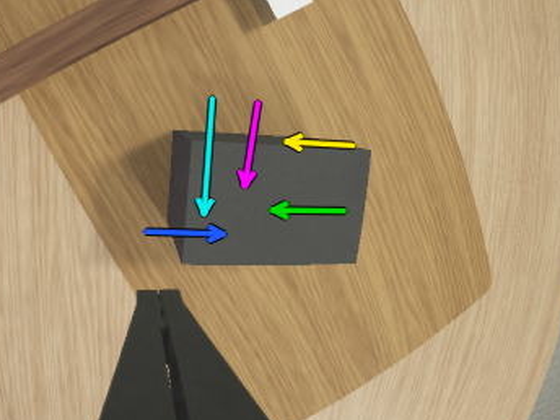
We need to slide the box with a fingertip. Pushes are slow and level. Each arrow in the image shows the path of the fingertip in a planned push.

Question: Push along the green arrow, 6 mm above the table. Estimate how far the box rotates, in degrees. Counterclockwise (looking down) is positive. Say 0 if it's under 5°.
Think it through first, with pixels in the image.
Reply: The push goes from [344, 210] to [273, 210].
In the image, it goes mostly left.
The center of mass is at [258, 191]. Projected to the push's height, it's at [242, 180].
The push's line passes below the center of mass.
Pushing left, below the center of mass, turns it clockwise.
Answer: -11
